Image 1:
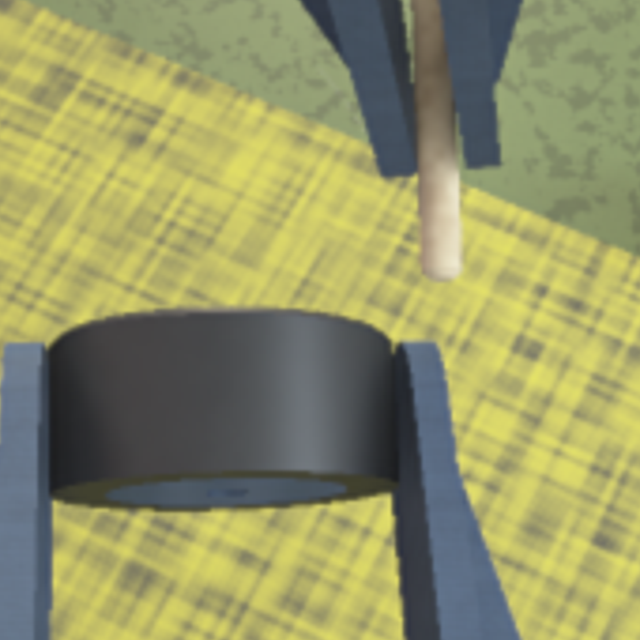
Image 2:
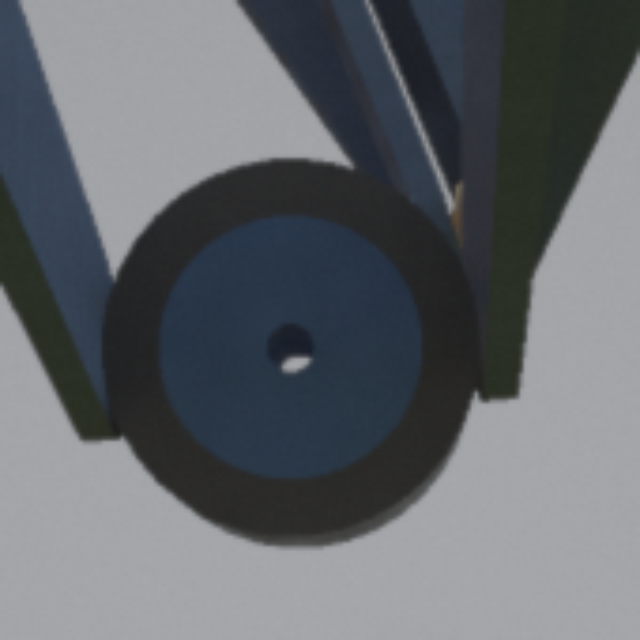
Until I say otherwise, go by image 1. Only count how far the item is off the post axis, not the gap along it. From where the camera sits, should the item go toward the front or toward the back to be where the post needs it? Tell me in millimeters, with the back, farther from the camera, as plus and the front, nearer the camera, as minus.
-15.8 mm
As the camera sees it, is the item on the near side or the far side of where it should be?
the far side
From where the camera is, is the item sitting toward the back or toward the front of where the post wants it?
back
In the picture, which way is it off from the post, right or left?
left
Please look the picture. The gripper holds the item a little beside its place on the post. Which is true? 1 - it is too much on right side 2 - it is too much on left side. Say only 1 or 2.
2
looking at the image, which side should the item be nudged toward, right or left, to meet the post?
right
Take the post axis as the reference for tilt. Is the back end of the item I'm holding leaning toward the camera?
Yes.
